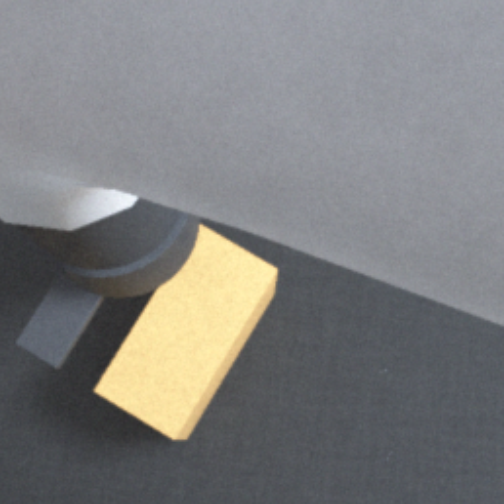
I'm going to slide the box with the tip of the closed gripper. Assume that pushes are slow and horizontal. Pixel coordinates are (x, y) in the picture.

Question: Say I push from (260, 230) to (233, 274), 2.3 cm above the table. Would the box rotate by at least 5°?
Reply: No.
